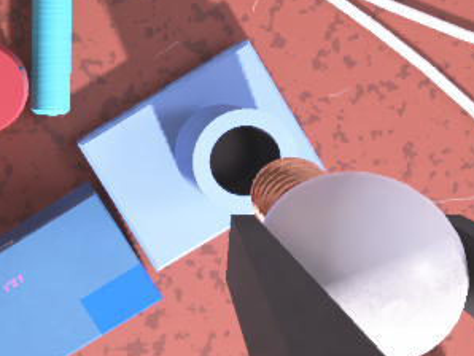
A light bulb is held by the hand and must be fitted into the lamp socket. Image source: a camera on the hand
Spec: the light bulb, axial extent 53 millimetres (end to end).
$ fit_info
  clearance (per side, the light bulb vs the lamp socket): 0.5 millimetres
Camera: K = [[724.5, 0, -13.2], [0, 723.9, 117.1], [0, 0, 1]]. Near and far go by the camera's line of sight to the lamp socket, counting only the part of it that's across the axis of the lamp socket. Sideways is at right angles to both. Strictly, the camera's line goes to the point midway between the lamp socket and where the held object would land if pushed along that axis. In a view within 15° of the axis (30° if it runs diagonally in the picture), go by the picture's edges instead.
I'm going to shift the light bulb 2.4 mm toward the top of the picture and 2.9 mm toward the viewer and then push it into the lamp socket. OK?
No. Swing the light bulb's tail end 10 deg toward the top of the picture, pivoting on its leading end. Then make that move, and slide it straight in.
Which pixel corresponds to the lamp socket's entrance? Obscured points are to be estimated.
[245, 160]
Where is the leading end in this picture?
[288, 191]
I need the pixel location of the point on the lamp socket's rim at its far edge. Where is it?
[277, 175]
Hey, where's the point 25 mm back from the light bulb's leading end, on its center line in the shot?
[329, 238]
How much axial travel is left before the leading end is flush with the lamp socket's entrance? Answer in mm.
23.6 mm
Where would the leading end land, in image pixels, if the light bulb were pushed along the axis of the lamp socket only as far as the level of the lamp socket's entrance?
[251, 174]
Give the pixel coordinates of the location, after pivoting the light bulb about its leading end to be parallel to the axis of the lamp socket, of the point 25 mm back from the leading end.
[341, 216]
